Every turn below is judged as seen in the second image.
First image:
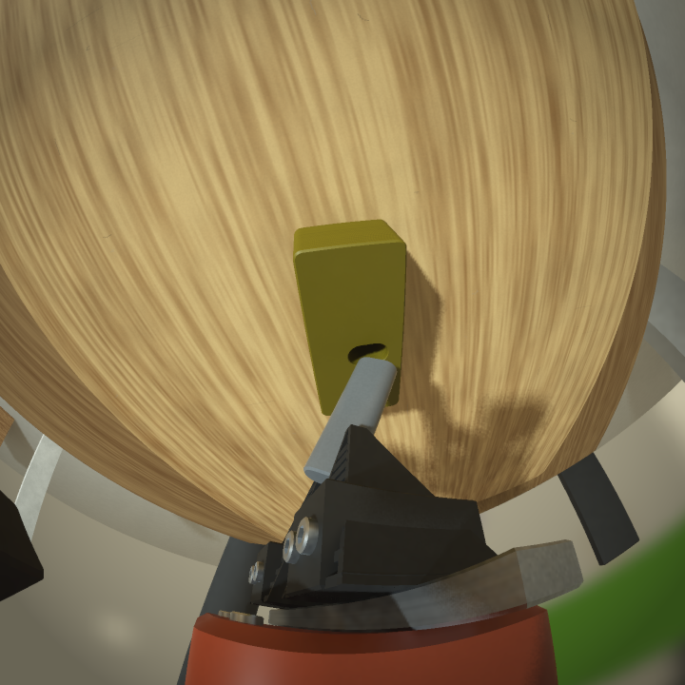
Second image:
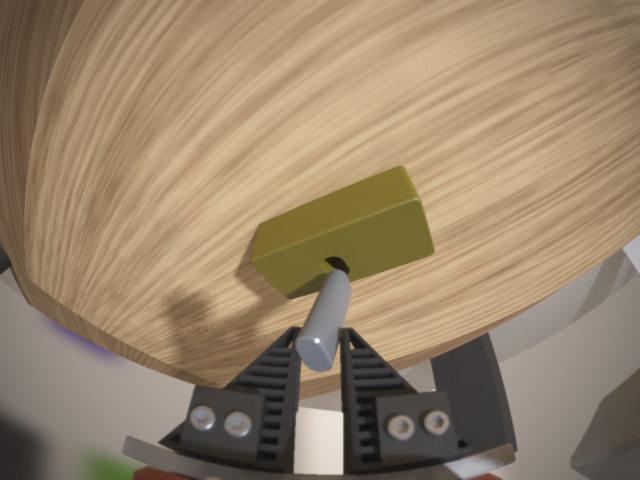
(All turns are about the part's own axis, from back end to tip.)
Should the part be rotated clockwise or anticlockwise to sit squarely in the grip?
Clockwise
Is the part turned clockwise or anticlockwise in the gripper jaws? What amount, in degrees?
Anticlockwise, 26°
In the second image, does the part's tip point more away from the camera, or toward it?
Away
